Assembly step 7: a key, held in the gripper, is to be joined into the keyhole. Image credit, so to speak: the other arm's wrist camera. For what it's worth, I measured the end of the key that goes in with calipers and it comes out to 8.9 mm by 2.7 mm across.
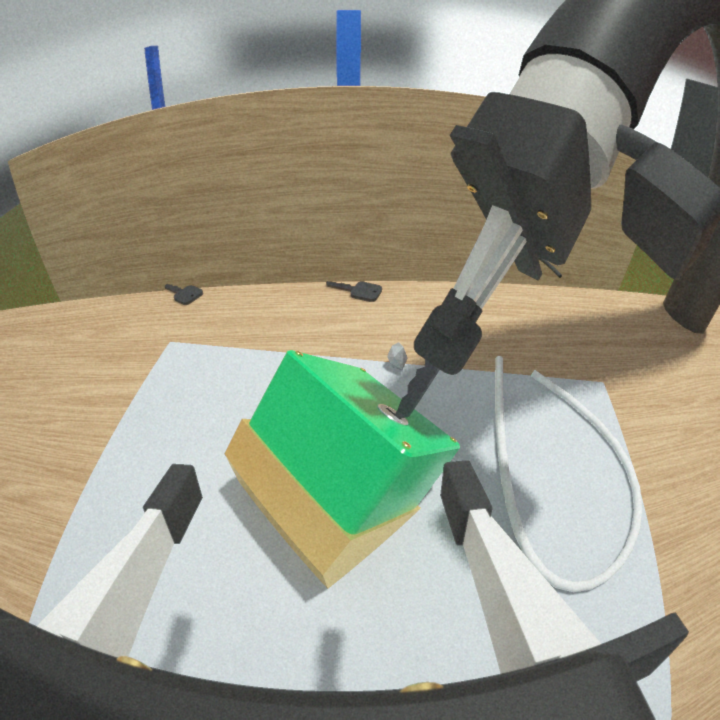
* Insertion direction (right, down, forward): [-0.51, 0.84, 0.17]
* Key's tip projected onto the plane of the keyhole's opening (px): (397, 416)
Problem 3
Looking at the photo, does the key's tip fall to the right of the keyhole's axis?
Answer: Yes
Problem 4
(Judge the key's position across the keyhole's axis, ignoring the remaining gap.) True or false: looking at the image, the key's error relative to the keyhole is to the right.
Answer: True
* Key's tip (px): (397, 416)
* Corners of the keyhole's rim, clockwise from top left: (384, 407), (388, 408), (402, 419), (399, 419)
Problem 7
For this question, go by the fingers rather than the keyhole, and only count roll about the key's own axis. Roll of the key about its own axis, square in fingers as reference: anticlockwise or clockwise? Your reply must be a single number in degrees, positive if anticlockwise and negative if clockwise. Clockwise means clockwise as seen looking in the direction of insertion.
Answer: 0
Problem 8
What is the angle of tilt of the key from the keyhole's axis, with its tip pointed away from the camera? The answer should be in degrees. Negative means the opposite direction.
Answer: 0
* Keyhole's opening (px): (393, 413)
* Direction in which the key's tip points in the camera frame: [-0.51, 0.84, 0.17]
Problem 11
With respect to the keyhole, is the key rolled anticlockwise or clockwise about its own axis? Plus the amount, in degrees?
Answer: 0 deg
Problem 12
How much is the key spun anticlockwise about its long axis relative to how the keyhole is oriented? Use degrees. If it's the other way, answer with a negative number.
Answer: 0
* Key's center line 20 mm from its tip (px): (420, 381)
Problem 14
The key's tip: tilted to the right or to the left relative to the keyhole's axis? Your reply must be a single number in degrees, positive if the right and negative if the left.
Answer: 0
